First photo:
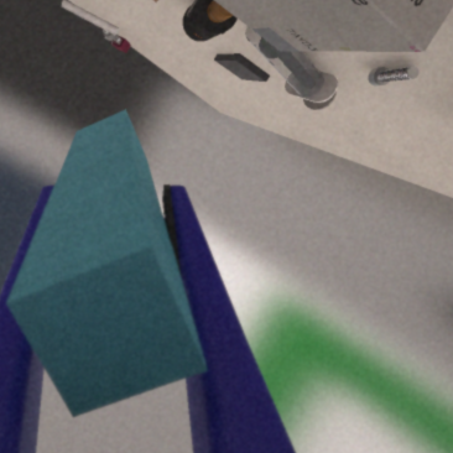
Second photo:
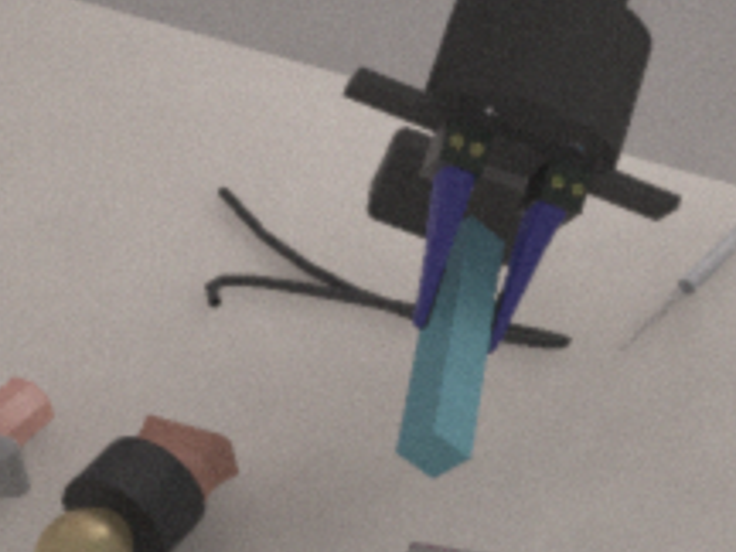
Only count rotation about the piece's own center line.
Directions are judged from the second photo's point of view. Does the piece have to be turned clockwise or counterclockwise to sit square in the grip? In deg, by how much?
Counterclockwise, 23.6°

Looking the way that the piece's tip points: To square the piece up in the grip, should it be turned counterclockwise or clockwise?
Clockwise

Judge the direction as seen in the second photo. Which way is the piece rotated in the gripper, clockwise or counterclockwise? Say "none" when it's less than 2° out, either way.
Clockwise

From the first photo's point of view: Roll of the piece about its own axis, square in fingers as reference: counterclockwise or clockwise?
Counterclockwise
